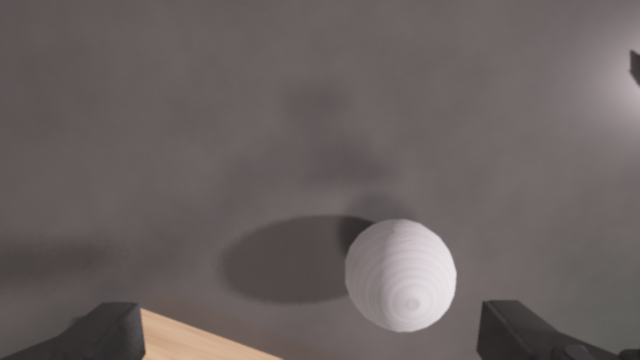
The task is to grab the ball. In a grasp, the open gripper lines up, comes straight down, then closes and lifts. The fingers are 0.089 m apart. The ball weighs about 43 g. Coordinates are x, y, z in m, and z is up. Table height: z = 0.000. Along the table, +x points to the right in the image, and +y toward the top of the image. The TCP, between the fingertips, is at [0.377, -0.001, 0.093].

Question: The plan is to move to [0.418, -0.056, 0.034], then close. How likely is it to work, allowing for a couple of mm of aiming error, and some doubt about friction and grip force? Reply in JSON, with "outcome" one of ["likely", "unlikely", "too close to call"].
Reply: {"outcome": "unlikely"}
